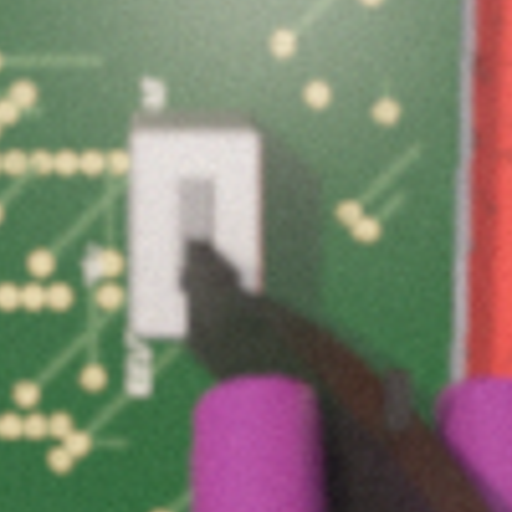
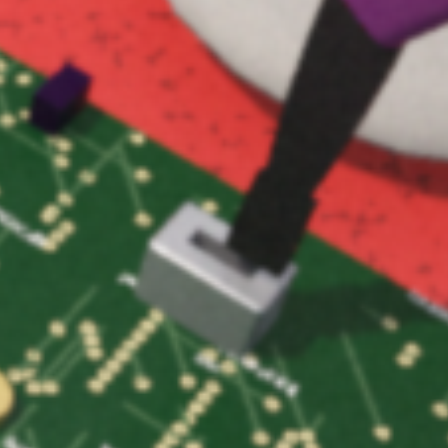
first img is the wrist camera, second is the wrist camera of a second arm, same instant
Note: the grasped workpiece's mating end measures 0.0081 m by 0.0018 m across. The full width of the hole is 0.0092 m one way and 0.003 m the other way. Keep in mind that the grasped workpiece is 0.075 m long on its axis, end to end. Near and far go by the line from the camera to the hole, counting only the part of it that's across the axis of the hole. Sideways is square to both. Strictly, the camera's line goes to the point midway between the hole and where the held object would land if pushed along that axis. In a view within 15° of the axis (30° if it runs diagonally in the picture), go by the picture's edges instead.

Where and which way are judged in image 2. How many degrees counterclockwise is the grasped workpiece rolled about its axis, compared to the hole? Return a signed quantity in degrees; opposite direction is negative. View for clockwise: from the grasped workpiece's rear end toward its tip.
0
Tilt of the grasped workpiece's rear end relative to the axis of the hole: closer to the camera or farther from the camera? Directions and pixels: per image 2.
Farther
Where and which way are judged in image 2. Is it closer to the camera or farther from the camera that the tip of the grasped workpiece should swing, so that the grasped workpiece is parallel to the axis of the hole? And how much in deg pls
11° farther
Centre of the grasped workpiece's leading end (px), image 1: (194, 289)
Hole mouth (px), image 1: (196, 235)
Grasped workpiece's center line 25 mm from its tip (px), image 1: (277, 380)
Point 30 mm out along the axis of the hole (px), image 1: (205, 338)
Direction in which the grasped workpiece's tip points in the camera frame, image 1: [-0.20, -0.23, 0.95]
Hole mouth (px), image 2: (224, 254)
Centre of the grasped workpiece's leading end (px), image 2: (253, 259)
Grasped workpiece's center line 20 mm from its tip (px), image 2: (313, 131)
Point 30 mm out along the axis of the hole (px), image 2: (289, 81)
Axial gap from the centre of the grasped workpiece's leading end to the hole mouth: 2 mm
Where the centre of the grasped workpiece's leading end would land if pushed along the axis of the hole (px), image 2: (249, 270)
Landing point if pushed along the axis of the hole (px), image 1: (194, 283)
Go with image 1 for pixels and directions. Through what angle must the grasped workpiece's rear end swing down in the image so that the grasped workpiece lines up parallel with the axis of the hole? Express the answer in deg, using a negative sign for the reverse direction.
0
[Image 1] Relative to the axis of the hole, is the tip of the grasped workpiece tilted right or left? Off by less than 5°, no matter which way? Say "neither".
Left
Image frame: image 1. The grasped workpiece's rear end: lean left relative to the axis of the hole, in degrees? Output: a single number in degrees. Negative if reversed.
-11
